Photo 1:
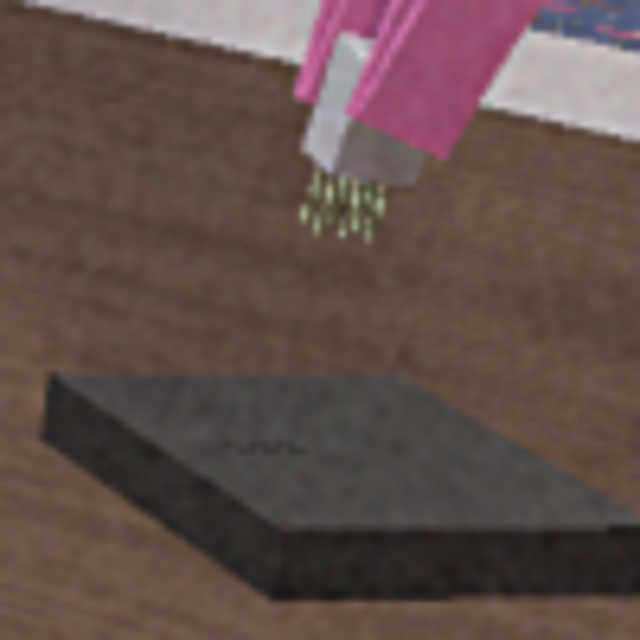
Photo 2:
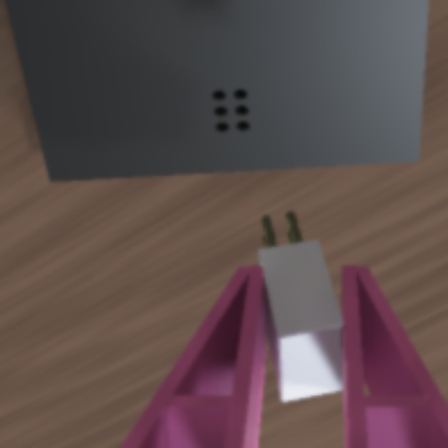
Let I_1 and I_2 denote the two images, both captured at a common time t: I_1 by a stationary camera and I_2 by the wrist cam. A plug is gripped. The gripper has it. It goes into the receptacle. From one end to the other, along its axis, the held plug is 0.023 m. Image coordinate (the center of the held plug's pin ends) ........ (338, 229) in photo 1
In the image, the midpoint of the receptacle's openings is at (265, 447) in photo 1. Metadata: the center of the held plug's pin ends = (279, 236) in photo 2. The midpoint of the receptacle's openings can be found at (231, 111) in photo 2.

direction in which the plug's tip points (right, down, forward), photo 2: [-0.21, -0.46, 0.86]
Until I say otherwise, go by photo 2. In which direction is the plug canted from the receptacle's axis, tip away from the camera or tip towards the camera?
away
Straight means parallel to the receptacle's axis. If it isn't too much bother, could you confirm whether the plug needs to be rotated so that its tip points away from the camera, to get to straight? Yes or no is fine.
No
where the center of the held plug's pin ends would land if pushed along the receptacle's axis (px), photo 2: (274, 100)
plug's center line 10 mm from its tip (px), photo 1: (363, 152)
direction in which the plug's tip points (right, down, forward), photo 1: [-0.28, 0.92, 0.28]
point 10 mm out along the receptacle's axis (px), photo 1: (275, 367)
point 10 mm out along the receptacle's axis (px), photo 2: (230, 153)
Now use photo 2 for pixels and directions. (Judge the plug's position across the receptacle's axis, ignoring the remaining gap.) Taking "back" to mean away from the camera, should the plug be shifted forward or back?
back
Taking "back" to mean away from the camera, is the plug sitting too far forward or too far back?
too far forward
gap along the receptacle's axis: 29.0 mm
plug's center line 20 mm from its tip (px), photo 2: (307, 346)
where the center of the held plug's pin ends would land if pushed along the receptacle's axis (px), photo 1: (306, 465)
